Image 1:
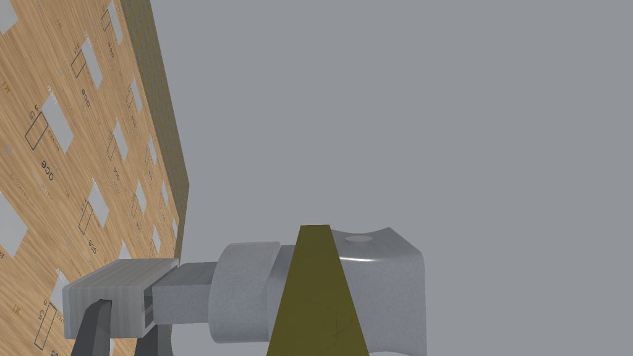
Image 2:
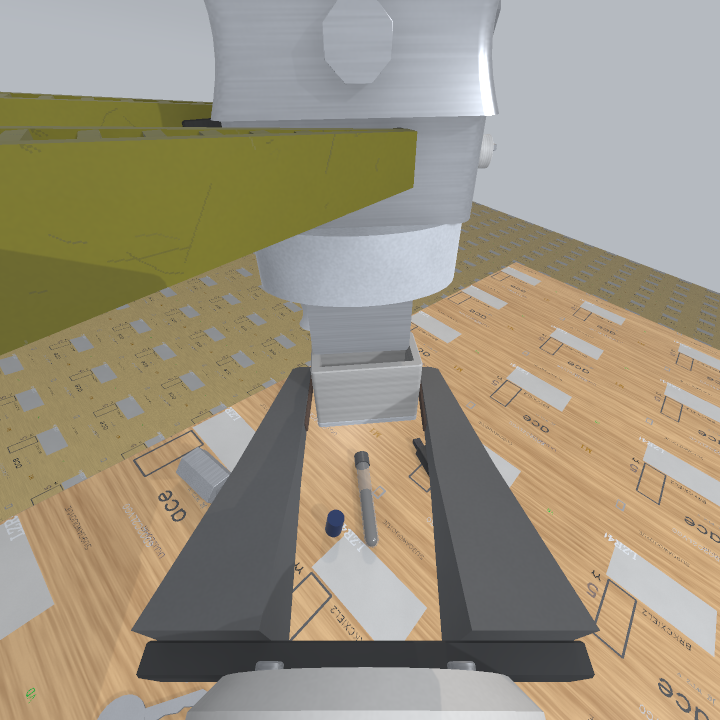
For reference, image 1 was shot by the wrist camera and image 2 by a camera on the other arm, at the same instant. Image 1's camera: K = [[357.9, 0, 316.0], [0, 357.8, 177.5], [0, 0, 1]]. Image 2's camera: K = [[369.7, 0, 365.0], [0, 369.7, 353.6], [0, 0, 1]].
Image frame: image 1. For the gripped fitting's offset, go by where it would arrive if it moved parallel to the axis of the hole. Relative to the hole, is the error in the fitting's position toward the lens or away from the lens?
Toward the lens
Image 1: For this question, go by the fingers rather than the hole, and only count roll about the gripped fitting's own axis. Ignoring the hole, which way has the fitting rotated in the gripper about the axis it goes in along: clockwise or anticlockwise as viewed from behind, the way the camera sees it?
clockwise
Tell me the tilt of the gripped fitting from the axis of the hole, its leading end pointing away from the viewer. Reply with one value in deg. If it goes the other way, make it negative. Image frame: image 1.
0
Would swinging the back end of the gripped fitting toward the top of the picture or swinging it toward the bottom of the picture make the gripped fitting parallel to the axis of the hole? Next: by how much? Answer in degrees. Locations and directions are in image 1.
1 degree down
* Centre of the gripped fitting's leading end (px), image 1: (169, 290)
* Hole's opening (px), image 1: (163, 293)
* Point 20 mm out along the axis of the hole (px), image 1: (212, 292)
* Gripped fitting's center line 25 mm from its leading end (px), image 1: (231, 288)
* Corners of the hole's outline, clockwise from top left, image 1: (143, 290), (177, 264), (178, 295), (145, 328)
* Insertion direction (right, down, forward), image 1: [-1.00, 0.02, -0.01]
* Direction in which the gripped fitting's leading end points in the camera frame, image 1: [-1.00, 0.04, 0.00]
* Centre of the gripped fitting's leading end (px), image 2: (360, 340)
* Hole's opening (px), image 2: (364, 350)
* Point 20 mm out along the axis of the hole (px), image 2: (364, 300)
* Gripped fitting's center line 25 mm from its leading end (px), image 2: (358, 273)
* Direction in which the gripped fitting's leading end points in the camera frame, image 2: [0.01, 0.78, 0.63]
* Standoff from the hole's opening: 3.4 mm
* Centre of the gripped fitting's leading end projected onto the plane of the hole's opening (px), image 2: (360, 347)
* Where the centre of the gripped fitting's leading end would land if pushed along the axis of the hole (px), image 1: (161, 290)
